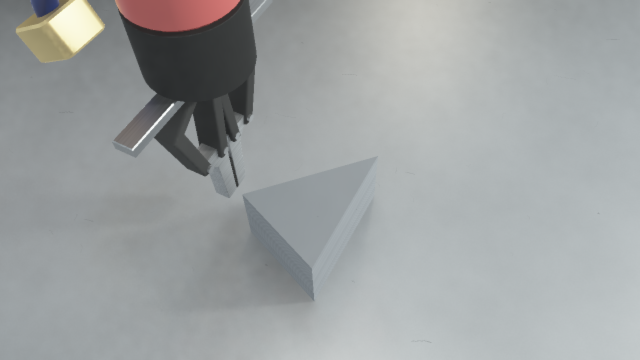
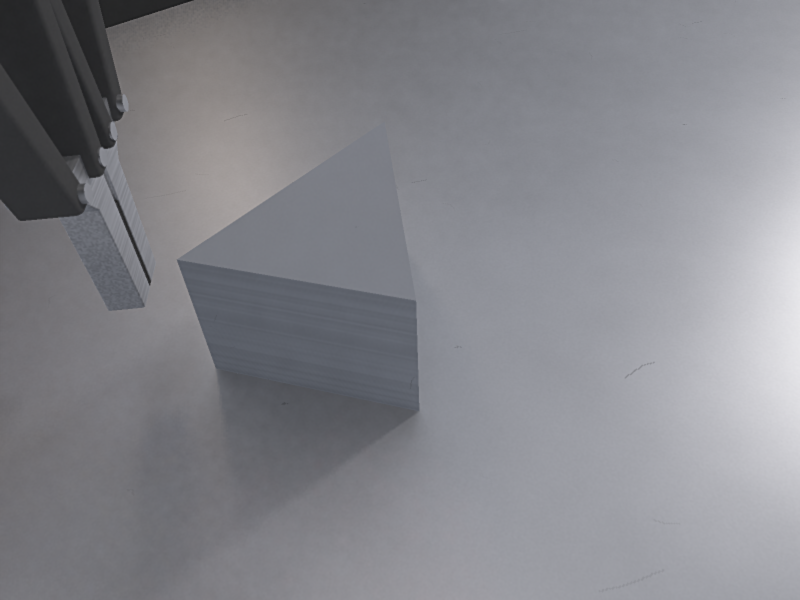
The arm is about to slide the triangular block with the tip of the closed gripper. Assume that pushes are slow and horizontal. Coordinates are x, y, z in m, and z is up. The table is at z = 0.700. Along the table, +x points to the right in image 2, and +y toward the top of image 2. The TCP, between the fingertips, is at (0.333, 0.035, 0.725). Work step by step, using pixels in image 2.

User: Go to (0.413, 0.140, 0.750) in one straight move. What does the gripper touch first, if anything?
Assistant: Path of the gripper's tip: (132, 285) to (402, 42)
Height above the table: 0.025 m to 0.050 m
Nothing is in the way.
Answer: Nothing
